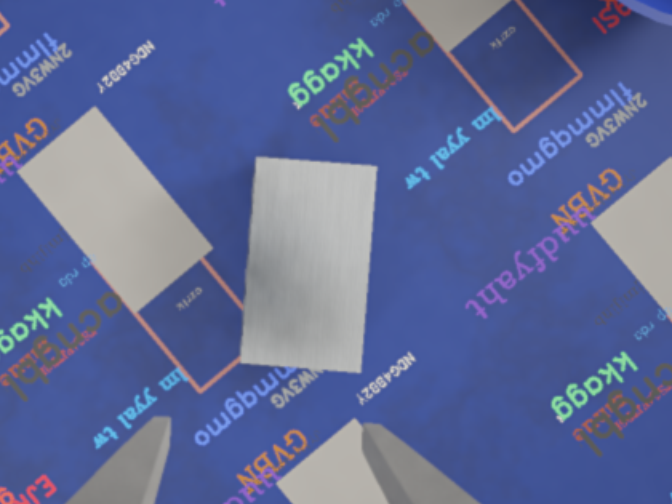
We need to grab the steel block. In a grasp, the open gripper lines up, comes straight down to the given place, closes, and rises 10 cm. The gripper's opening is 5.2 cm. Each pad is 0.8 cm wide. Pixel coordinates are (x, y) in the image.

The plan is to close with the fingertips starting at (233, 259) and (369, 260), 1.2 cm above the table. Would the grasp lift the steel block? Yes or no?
Yes
